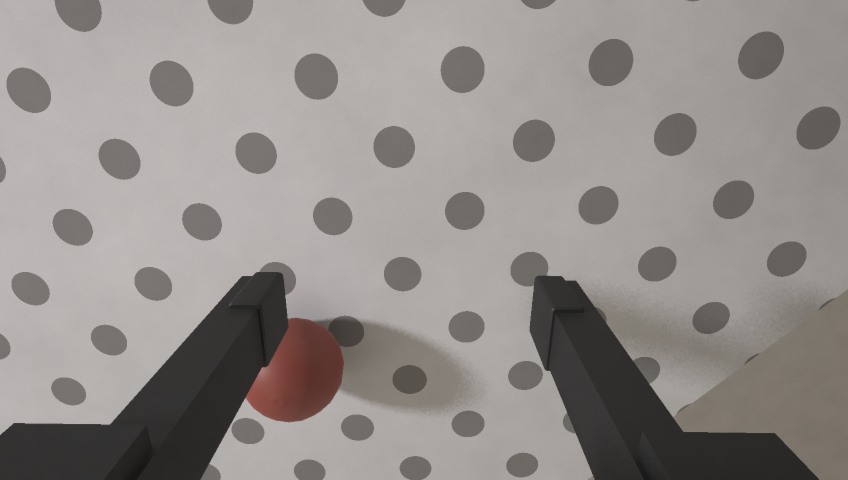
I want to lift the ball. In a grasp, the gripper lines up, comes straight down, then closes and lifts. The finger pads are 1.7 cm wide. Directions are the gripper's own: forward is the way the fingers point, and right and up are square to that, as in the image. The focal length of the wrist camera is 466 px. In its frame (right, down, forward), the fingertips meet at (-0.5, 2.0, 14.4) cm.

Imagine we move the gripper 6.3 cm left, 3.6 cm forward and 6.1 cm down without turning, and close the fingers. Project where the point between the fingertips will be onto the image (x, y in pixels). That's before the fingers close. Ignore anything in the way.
(265, 387)

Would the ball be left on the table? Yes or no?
No
